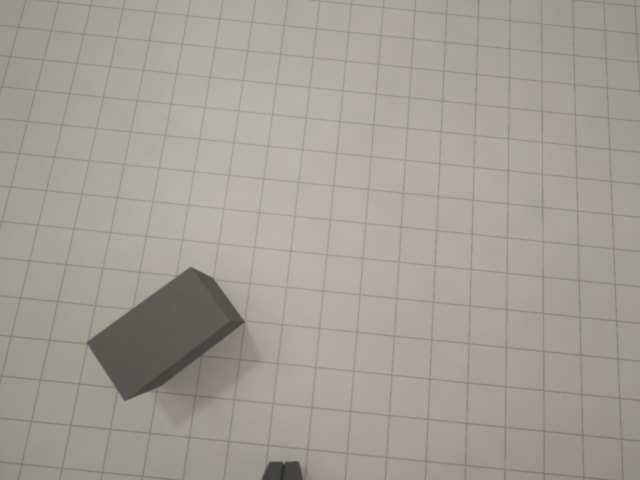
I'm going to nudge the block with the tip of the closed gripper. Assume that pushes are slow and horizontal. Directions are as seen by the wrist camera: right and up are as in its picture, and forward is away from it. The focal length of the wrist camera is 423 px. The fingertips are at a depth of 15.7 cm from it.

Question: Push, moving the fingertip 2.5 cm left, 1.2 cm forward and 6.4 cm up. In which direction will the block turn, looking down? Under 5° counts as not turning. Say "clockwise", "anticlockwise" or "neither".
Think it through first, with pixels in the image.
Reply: The push goes from (284, 477) to (225, 300).
In the image, it goes mostly up.
The center of mass is at (174, 331). Projected to the push's height, it's at (181, 330).
The push's line passes right of the center of mass.
Pushing up, right of the center of mass, turns it counterclockwise.
Answer: anticlockwise
